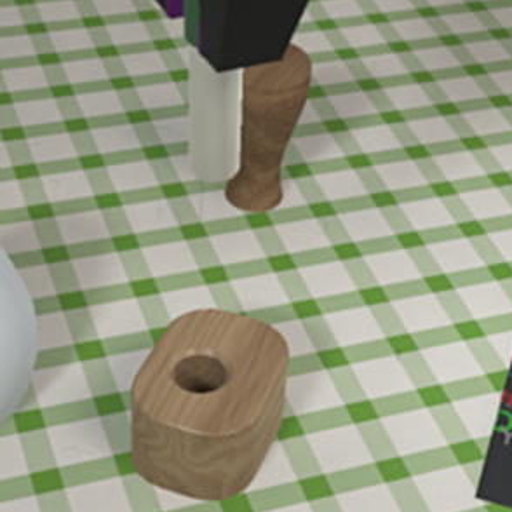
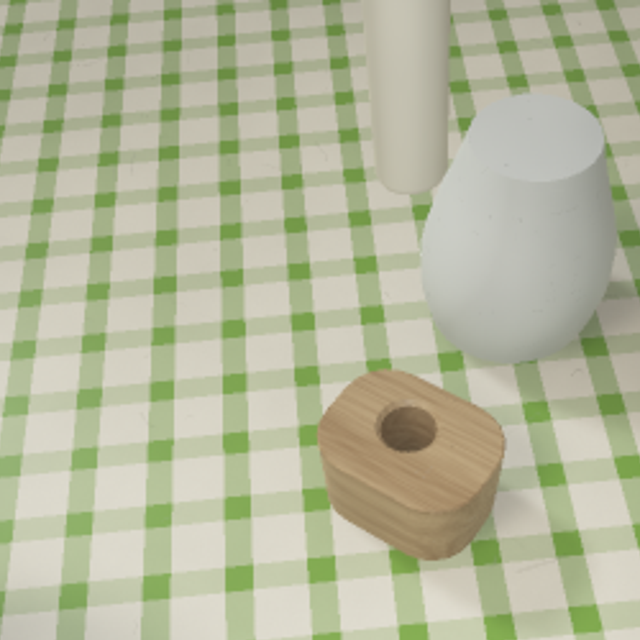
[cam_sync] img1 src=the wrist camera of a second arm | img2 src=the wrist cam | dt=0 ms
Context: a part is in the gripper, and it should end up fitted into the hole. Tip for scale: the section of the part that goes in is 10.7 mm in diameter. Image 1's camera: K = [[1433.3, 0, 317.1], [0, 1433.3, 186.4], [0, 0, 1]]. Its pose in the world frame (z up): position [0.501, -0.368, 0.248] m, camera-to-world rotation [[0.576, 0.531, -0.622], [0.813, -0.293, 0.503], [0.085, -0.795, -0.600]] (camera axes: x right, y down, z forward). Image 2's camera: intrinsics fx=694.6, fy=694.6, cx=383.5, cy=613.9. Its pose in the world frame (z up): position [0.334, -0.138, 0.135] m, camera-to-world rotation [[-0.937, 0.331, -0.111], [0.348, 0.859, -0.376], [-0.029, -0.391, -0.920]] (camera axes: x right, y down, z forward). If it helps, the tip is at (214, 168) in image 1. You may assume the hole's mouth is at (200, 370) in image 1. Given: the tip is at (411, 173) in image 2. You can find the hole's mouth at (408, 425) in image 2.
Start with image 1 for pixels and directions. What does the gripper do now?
Swing the part's top 2.6 degrees away from the camera, pivoting on its tip. Move the part 0.8 mm left. Then slide it straight in.
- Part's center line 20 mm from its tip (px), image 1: (215, 92)
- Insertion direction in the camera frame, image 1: [-0.08, 0.80, 0.60]
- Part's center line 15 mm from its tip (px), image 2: (407, 57)
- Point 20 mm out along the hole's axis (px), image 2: (409, 361)
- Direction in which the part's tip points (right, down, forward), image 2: [0.07, 0.42, 0.90]
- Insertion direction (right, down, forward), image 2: [0.03, 0.39, 0.92]
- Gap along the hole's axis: 59.4 mm
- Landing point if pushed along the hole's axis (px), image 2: (409, 428)
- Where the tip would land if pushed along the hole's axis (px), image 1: (203, 369)
